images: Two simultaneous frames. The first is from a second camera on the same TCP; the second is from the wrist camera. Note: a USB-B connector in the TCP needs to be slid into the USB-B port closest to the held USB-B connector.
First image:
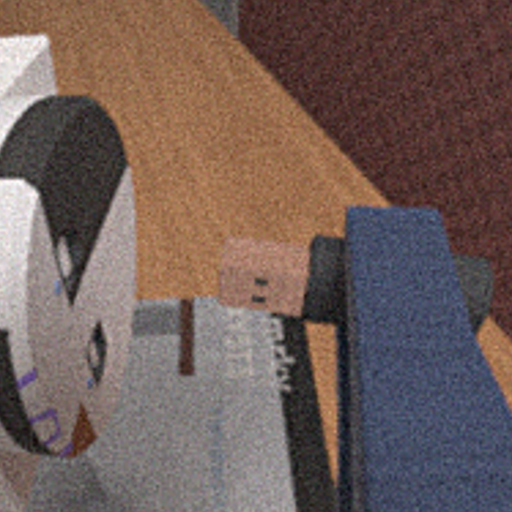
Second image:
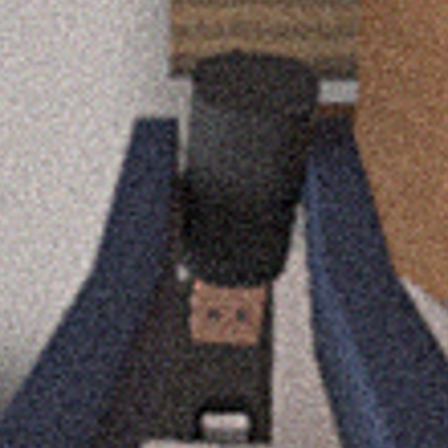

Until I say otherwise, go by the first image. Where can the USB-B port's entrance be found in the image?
(69, 255)
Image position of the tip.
(222, 266)
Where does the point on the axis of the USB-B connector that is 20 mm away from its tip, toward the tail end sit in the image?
(361, 285)
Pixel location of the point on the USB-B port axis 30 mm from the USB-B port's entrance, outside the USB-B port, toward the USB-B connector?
(271, 263)
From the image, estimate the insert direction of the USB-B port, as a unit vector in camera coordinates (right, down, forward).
[-1.00, -0.04, -0.08]
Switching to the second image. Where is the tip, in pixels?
(223, 321)
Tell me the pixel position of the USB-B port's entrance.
(225, 418)
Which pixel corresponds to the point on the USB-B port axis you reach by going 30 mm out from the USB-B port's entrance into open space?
(223, 277)
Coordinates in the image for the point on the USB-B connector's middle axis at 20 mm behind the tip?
(239, 207)
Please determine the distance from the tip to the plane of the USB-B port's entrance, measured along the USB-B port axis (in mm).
23.1
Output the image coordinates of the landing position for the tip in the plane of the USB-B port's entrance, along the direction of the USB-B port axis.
(225, 424)
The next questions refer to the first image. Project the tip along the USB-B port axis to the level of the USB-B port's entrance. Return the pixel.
(67, 260)
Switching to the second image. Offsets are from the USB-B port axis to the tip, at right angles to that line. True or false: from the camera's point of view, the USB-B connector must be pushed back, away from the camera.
True
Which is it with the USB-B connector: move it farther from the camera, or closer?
Move it farther from the camera, 1.0 mm.
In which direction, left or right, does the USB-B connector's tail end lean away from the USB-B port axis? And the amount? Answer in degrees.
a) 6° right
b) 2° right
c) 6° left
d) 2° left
a
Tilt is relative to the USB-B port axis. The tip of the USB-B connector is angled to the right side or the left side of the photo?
It is angled to the left side.
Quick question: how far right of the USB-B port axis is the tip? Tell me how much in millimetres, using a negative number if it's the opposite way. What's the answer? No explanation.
0.0
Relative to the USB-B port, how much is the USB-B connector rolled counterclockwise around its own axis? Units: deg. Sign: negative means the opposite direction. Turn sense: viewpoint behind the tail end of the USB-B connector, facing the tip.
2
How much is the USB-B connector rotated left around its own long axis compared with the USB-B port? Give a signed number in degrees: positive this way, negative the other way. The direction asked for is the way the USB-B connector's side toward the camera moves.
-2
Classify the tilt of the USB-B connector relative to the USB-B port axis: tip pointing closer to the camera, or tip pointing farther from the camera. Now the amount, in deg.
2° farther
